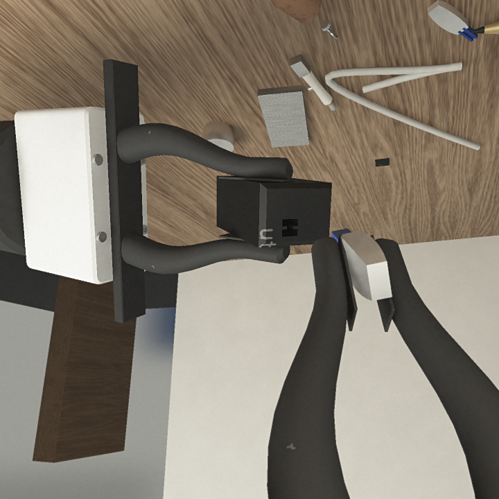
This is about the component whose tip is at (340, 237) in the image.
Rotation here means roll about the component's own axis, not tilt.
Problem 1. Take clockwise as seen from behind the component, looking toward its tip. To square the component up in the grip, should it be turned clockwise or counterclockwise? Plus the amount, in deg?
clockwise, 13°

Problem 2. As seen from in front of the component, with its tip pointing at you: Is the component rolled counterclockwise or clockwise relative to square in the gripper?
clockwise
